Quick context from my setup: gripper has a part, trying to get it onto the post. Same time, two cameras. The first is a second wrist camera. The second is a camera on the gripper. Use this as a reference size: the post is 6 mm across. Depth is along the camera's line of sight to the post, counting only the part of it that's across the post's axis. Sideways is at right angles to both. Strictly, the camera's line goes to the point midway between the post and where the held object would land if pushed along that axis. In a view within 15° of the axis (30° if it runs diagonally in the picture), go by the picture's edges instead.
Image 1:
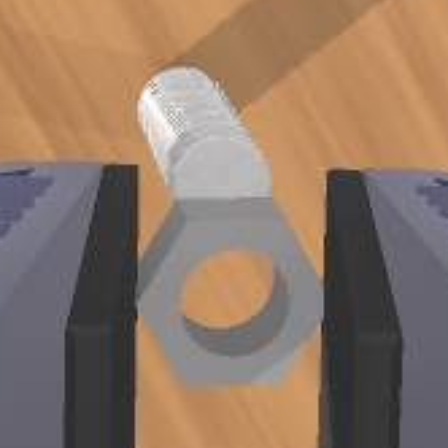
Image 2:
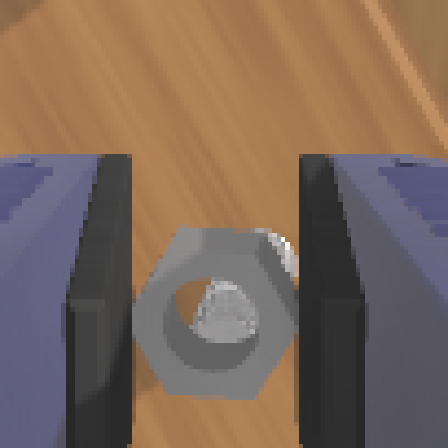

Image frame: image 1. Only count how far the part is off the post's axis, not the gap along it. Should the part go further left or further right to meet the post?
right
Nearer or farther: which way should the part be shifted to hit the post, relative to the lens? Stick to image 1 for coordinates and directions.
Nearer
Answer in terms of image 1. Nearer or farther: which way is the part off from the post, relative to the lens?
Farther
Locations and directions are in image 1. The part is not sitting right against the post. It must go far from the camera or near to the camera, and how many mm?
Near to the camera, by 4 mm.
